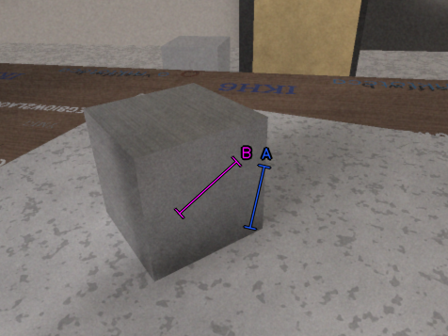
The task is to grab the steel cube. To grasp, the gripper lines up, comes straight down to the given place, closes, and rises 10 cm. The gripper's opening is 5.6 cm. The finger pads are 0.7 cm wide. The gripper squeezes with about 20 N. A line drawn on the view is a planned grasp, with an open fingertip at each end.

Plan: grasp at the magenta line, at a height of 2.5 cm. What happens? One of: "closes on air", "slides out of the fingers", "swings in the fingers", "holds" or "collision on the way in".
collision on the way in
